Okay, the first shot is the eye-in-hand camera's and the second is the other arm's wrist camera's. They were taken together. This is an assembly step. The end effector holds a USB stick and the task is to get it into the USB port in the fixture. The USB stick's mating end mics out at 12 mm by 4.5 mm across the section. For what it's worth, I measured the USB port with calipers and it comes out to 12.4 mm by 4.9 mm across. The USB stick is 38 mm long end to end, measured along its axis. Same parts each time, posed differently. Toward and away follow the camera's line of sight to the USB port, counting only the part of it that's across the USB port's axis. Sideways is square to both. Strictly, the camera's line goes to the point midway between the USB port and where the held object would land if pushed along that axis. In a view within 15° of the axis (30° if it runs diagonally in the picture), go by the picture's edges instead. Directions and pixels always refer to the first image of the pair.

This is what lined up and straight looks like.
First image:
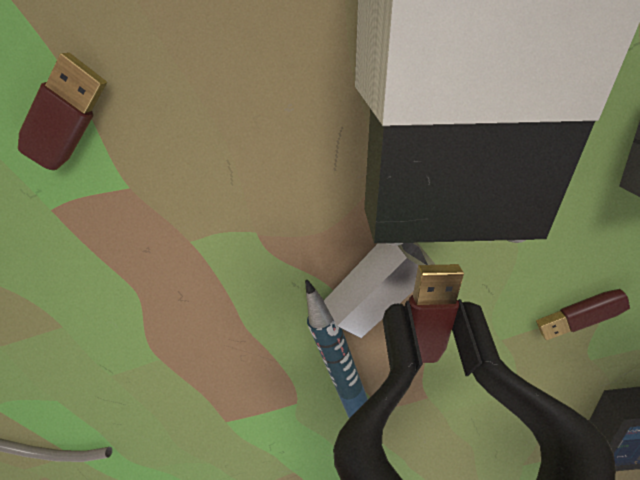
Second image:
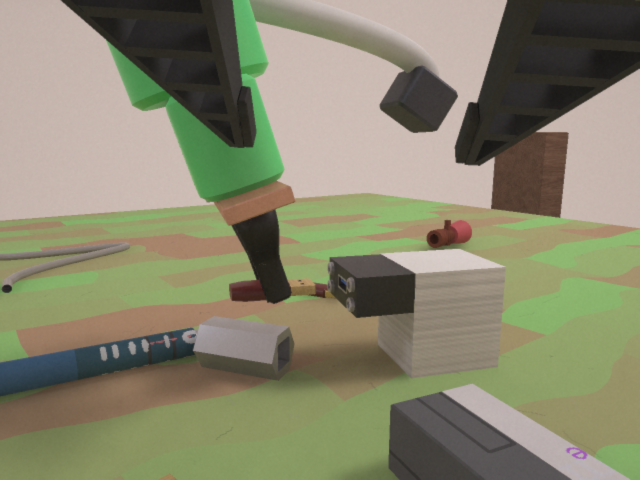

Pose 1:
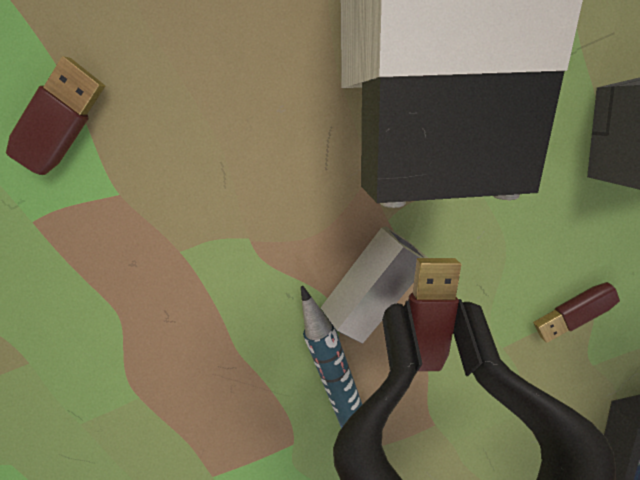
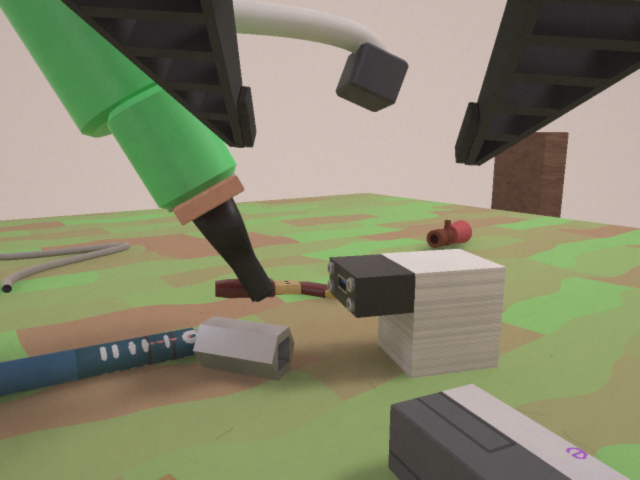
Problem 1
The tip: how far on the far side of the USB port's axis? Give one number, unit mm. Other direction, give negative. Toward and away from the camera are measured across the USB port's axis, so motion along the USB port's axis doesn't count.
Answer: 0.0
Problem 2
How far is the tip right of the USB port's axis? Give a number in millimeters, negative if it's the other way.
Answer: 0.1
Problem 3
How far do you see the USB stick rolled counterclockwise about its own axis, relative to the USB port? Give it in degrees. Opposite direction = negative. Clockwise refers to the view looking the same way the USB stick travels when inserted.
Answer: 4.9
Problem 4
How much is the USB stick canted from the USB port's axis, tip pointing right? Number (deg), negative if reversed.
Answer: 1.7
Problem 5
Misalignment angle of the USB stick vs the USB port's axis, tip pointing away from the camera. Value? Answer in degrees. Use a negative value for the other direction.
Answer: 3.4
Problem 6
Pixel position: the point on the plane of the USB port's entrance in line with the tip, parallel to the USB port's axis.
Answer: (446, 190)
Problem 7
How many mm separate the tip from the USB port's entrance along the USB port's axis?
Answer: 21.2 mm

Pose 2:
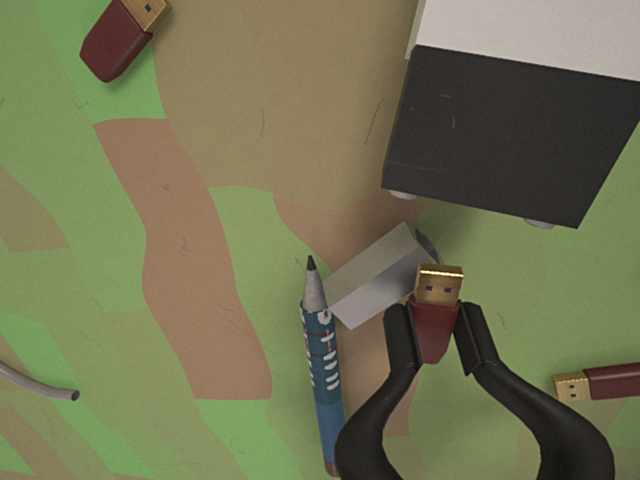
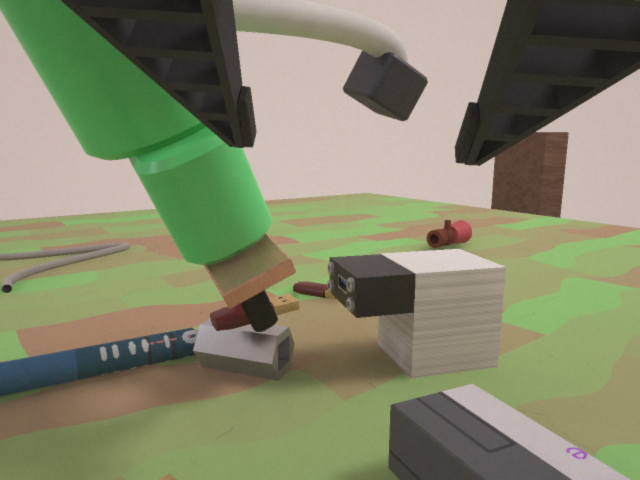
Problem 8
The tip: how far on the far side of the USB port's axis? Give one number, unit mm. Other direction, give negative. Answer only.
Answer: 6.3
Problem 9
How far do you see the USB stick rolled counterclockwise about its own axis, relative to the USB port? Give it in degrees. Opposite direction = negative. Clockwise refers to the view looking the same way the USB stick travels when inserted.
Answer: -0.3
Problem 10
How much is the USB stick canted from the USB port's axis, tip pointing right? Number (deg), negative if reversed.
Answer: -6.5
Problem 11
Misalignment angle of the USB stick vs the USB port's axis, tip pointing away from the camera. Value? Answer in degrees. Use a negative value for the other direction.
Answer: -9.1
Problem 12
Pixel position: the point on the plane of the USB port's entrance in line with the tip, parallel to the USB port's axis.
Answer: (471, 190)
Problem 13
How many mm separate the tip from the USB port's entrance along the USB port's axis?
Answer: 23.8 mm

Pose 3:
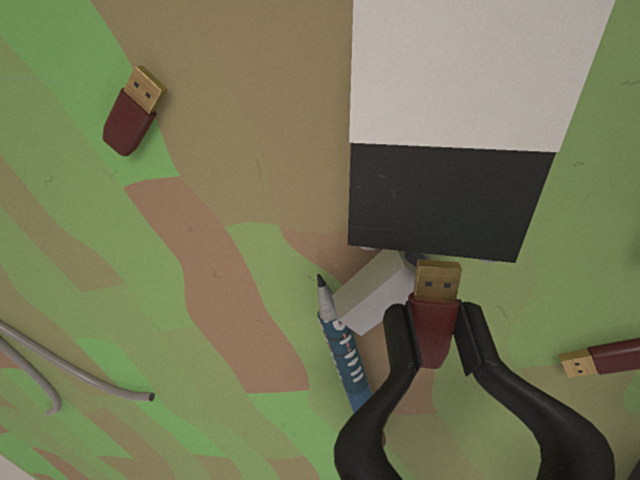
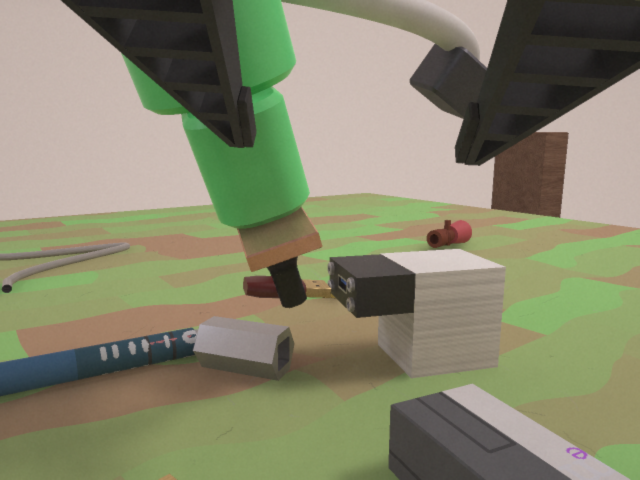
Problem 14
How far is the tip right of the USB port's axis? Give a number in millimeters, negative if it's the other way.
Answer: 4.4
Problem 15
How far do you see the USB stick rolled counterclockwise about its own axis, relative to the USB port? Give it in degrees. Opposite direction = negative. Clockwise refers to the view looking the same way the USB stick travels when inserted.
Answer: -3.9
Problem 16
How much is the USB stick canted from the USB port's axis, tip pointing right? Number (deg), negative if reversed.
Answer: -1.9
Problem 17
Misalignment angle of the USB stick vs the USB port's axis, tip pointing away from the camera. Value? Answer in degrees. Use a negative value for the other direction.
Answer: 6.4
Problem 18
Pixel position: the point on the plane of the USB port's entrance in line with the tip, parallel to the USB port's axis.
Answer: (445, 238)
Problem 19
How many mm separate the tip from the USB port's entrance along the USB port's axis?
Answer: 8.8 mm

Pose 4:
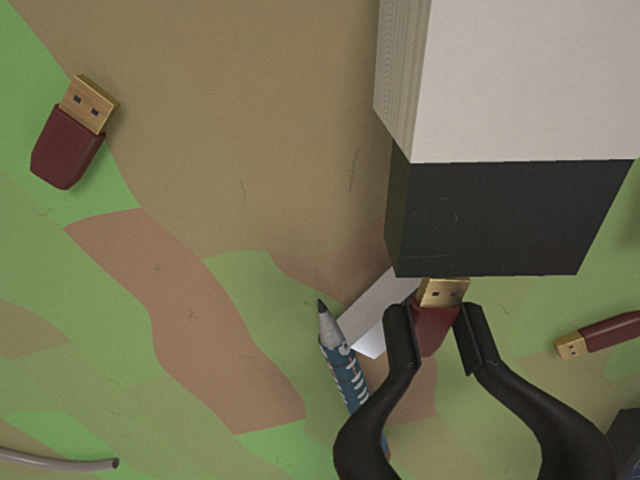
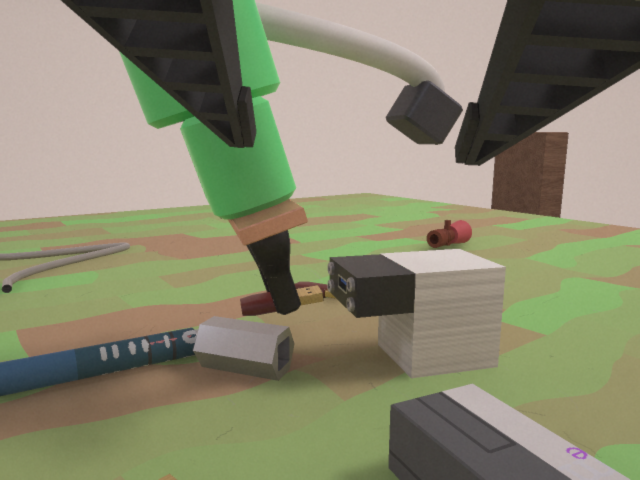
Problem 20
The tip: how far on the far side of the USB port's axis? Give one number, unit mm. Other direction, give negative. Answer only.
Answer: 2.8
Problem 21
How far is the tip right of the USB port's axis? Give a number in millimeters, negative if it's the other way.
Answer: -5.0
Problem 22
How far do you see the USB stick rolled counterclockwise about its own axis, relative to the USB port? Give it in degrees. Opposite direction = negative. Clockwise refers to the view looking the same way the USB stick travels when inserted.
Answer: -0.8
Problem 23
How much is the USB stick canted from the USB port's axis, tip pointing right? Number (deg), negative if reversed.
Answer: 7.6
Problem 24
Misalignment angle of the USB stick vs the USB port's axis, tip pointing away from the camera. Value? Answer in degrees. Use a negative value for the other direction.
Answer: -4.3
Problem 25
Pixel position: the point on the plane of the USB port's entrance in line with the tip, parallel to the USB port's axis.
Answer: (455, 245)
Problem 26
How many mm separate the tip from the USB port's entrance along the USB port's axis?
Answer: 9.7 mm
